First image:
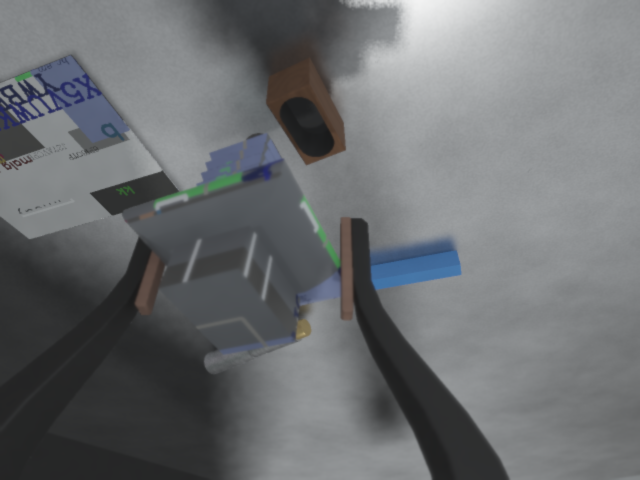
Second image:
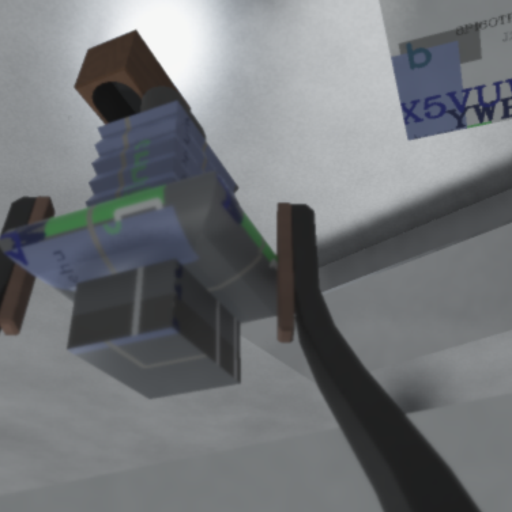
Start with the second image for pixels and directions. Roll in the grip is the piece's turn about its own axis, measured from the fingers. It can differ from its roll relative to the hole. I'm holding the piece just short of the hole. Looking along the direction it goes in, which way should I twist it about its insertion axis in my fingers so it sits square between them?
Clockwise

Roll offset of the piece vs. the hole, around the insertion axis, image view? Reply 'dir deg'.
cw 3

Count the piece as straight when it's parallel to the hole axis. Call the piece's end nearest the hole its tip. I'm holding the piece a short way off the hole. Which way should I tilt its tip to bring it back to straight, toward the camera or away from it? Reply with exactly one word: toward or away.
away

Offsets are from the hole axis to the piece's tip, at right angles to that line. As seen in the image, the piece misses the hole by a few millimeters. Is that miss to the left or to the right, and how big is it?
To the right, 8.5 mm

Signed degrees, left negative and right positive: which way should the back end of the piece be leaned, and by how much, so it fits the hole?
-5°

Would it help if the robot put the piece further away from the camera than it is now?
Yes
